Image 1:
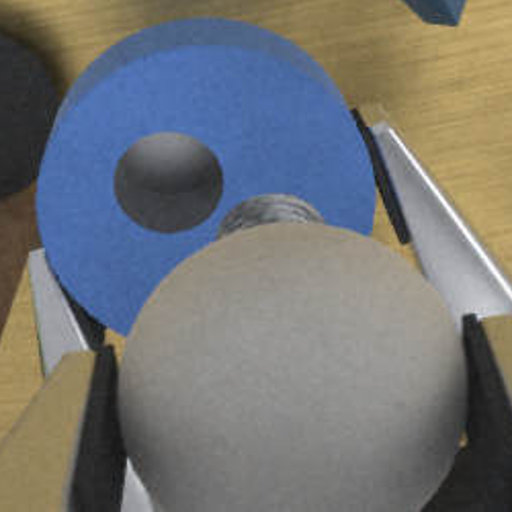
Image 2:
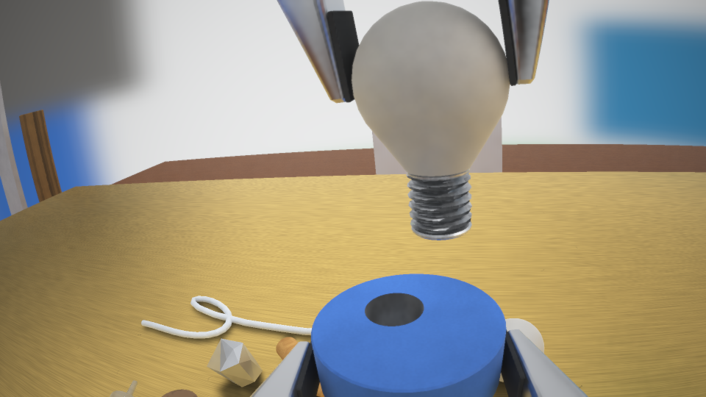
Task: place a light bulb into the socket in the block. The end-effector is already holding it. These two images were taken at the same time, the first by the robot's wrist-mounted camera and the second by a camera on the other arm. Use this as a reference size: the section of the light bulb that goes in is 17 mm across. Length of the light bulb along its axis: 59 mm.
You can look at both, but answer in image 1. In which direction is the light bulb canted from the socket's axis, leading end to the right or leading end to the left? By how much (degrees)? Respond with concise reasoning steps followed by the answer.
Leading end at (271, 243)
50 mm back along its center line: (300, 448)
If it were straight, that would be at (309, 448)
The difference has a component of 8.8 px to the left
At about 9.75 px/mm, that's 8.8 / 9.75 = 0.9 mm
Its rear end leans asin(0.9 / 50) = 1° that way, so its leading end points to the right
So: Right, 1°
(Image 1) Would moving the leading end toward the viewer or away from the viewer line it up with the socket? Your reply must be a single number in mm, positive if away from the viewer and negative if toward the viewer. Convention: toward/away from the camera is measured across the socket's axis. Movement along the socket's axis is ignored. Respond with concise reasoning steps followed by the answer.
Image 1: leading end at (271, 243), socket at (168, 183)
Image 2: leading end at (441, 228), socket at (394, 308)
Let g be the gap along the axis, d the offset away from image 1's camera, and s the offset to the right in image 1
s ≈ 15.0 mm
In image 1 it looks 8.6 mm out along the axis: 0.38 g + 0.92 d - 0.1 s = 8.6
In image 2 it looks 20.4 mm out along the axis: 0.82 g - 0.53 d - 0.18 s = 20.4
Solving: g = 27.8 mm, d = -0.5 mm
So: 0.5
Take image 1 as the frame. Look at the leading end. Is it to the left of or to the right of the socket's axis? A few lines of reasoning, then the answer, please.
Leading end at (271, 243), socket at (168, 183)
Gap along the axis ≈ 27.7 mm
Pushed straight in, it lands at (258, 172)
Its miss has a component of 90.3 px to the right
Scale that way ≈ 6.03 px/mm
Offset = 90.3 / 6.03 = 15.0 mm
So: Right
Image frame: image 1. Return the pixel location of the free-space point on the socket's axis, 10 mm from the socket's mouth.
(168, 207)
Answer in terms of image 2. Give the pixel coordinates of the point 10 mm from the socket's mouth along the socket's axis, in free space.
(392, 281)
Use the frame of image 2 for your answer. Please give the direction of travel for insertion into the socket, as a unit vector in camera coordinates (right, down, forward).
[0.11, 0.94, 0.31]
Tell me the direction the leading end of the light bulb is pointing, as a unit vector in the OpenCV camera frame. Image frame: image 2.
[0.12, 0.95, 0.30]
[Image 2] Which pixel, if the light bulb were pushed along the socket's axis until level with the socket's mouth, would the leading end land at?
(442, 312)
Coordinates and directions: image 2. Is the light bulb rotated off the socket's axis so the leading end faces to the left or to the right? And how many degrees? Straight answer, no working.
Right, 1°
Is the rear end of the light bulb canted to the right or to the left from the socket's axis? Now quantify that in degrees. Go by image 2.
Left, 1°
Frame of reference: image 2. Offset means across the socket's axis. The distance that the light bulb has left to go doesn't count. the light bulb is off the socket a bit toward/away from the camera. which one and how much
toward, 3.3 mm
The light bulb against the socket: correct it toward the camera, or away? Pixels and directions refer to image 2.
away
